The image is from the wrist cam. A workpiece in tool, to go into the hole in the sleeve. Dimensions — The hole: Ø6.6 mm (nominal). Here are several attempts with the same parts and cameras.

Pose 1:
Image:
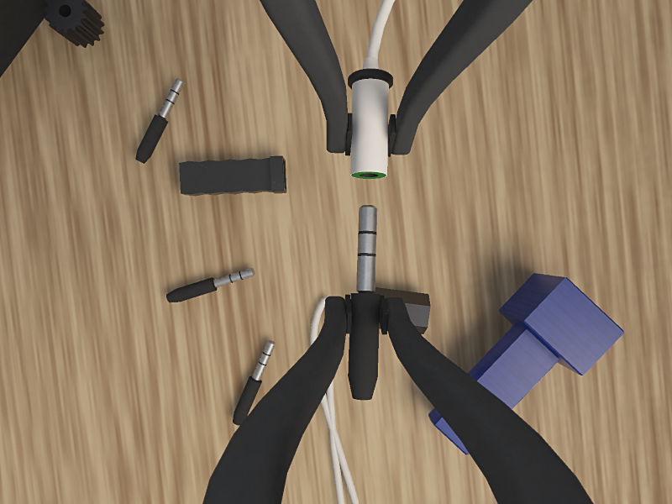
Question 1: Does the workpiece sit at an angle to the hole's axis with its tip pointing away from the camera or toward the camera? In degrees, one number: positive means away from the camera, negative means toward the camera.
3
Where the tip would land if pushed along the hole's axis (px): (368, 175)

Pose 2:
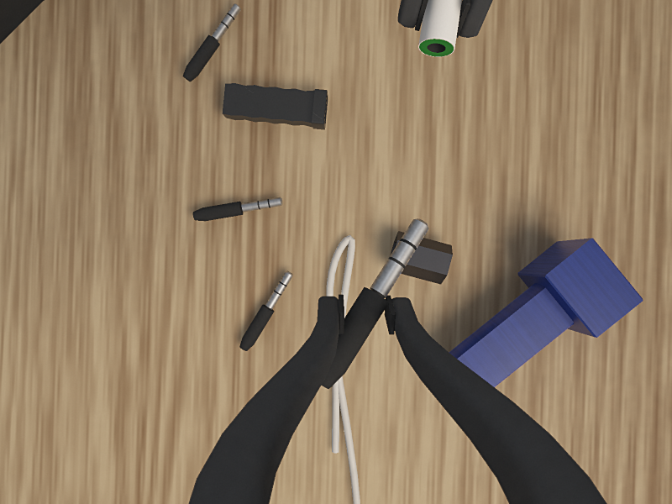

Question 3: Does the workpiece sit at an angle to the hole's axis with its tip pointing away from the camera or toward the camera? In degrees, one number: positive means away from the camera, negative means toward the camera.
9
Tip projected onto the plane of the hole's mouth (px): (448, 50)

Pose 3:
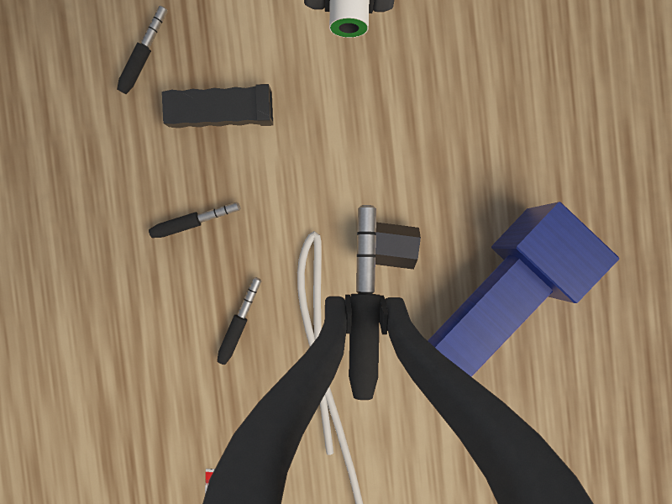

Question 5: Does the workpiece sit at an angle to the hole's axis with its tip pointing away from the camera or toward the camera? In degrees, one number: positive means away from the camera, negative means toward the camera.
0
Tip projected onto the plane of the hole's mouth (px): (370, 42)

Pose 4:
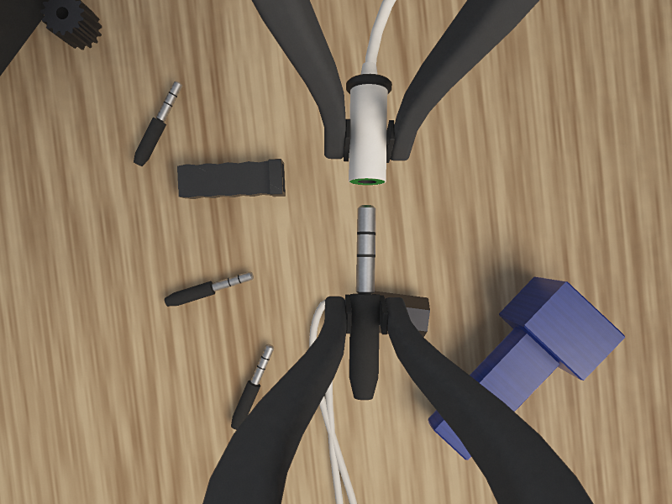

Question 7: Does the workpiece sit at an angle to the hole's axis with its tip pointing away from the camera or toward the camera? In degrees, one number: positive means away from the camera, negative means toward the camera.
0
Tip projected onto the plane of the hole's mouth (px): (367, 181)

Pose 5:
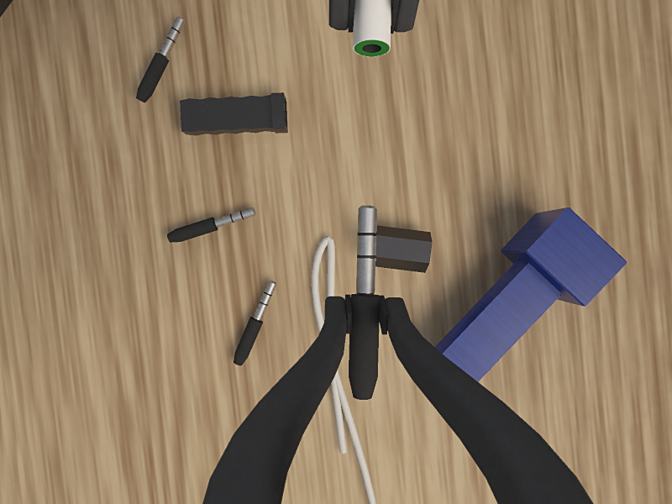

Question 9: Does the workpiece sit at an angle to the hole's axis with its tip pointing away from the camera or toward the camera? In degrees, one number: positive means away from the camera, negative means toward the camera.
-3
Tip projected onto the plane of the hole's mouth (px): (370, 46)
